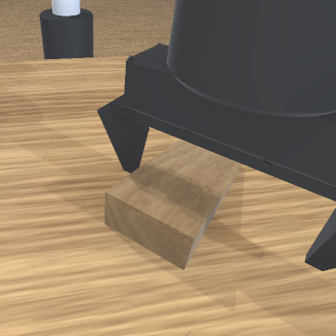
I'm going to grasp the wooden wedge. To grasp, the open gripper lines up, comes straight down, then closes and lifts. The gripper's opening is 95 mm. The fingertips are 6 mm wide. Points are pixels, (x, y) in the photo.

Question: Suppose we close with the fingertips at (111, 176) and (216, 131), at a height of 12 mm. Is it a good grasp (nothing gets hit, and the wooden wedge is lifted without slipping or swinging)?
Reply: No.
